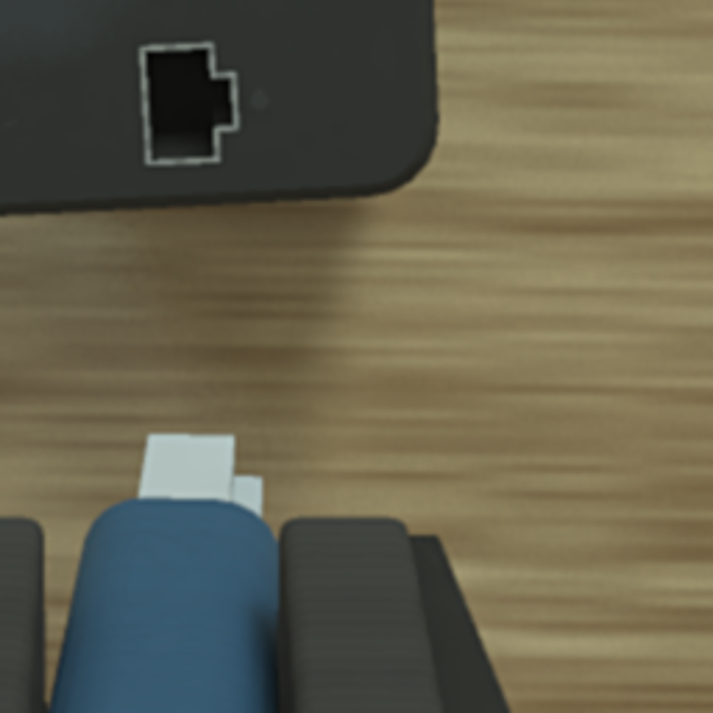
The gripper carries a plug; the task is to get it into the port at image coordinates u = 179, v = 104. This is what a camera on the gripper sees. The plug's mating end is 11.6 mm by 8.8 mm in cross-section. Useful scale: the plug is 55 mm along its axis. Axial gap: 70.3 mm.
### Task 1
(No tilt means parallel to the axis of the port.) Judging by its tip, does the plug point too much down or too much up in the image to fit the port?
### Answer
up
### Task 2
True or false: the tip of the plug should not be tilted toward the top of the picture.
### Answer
True
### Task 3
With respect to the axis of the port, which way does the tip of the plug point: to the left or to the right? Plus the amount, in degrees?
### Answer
Right, 3°
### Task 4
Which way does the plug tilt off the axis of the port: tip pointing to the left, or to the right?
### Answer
Right
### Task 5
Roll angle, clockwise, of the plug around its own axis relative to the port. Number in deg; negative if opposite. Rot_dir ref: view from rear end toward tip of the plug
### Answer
3
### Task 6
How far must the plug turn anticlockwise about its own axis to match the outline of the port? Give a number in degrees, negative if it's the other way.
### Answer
3
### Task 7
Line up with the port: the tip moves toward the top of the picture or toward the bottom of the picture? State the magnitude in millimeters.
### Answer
Up, 18.8 mm
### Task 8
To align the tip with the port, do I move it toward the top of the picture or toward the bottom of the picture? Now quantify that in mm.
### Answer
Up, 18.8 mm
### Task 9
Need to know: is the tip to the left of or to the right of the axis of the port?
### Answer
Right
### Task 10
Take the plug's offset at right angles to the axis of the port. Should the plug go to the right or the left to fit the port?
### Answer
It should go to the left.
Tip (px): (191, 504)
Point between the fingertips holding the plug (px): (161, 691)
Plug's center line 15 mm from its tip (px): (181, 593)
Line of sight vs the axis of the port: 10°
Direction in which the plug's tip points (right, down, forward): [0.06, -0.16, 0.98]
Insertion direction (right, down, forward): [0.01, -0.08, 1.00]
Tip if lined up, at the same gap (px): (176, 267)
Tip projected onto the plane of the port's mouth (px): (190, 276)
